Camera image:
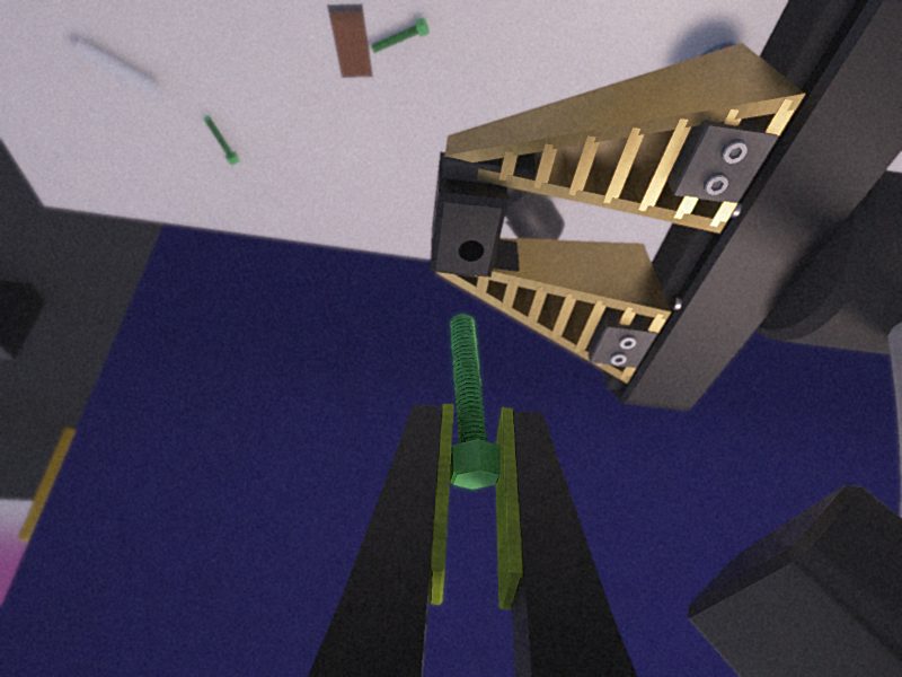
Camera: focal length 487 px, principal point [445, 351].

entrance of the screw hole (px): [471, 251]
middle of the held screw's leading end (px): [461, 321]
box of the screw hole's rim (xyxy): [458, 240, 484, 261]
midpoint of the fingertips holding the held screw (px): [475, 425]
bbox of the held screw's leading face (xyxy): [450, 313, 473, 329]
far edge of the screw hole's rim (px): [471, 261]
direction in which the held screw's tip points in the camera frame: [-0.05, -0.79, 0.61]
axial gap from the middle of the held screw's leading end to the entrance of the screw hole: 30.1 mm
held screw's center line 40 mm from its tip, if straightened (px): [465, 469]
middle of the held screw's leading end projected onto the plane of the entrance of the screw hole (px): [460, 248]

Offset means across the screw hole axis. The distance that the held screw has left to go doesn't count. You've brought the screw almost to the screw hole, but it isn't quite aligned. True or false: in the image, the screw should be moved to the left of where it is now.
False

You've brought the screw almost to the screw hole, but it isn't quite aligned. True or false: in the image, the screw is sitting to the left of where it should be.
True

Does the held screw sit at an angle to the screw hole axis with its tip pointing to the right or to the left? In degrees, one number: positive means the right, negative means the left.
-3

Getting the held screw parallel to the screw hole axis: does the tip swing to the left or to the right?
right

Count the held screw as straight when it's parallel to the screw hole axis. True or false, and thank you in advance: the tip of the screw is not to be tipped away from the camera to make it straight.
False

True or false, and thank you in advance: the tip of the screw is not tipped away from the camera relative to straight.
True

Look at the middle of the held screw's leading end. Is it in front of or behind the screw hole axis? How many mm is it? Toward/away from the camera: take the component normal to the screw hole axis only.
in front, 1.2 mm

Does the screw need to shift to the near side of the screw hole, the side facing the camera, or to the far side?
far
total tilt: 6°
